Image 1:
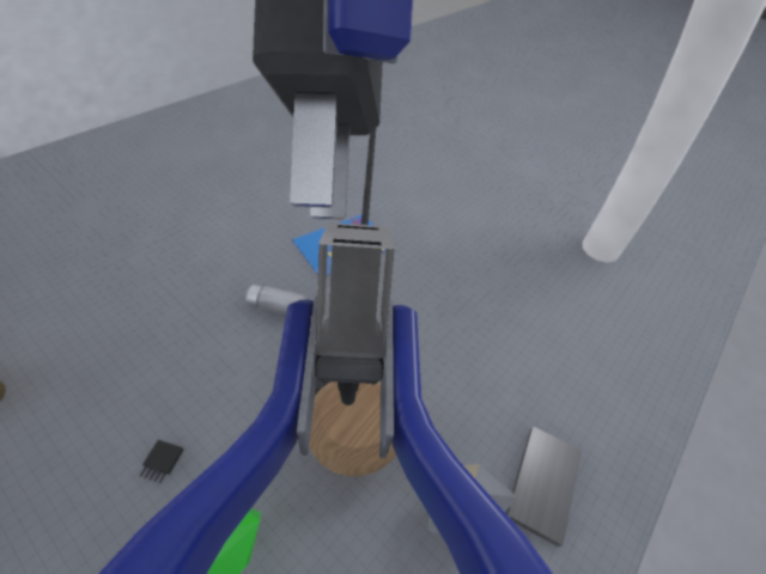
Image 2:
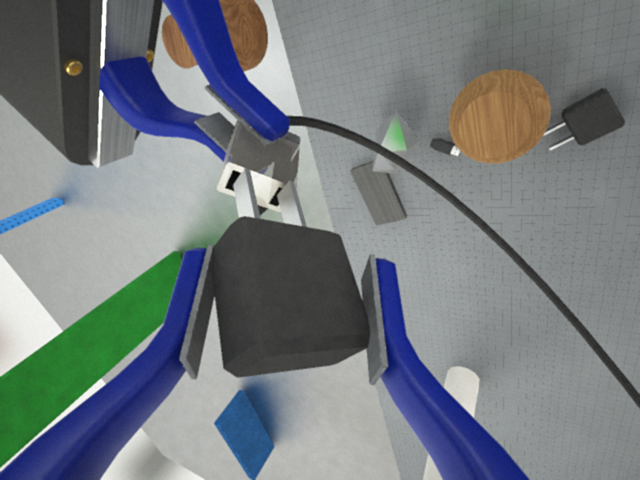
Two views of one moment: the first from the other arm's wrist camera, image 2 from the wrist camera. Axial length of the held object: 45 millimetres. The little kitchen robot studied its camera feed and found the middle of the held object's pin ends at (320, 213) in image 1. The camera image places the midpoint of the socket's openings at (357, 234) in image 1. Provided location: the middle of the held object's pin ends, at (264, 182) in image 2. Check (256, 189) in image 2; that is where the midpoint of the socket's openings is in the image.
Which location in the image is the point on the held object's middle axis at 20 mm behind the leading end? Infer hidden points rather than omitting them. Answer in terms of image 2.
(279, 249)
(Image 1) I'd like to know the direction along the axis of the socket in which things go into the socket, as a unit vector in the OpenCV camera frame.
[-0.08, 0.95, 0.31]
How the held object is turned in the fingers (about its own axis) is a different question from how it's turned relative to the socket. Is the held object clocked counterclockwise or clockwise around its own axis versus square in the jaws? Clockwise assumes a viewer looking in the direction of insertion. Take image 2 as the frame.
clockwise
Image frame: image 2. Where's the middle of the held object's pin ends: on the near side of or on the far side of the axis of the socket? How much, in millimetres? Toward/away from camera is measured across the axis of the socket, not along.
near side, 6.2 mm
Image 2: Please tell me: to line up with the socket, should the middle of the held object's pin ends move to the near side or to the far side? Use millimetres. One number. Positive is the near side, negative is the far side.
-6.2
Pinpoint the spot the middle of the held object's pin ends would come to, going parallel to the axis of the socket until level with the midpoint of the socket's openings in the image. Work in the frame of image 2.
(265, 174)
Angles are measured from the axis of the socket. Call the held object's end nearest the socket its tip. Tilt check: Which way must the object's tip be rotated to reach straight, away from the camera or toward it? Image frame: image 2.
The tip must be rotated 3° away from the camera.
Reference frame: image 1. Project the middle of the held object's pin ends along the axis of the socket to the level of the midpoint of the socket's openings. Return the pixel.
(320, 231)
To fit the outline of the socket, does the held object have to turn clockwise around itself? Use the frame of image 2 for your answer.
no
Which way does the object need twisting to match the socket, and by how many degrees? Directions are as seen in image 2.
Counterclockwise, 8°
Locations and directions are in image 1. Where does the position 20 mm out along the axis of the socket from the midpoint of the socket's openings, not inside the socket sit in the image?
(365, 107)
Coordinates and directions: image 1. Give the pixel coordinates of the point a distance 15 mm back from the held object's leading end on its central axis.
(324, 123)
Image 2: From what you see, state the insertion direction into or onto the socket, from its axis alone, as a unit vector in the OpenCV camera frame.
[0.01, -0.80, 0.60]
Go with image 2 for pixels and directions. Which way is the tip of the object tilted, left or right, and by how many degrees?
Left, 17 degrees
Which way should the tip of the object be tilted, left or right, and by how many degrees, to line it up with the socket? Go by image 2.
Right, 17 degrees
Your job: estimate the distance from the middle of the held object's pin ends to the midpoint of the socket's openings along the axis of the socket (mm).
3.0 mm
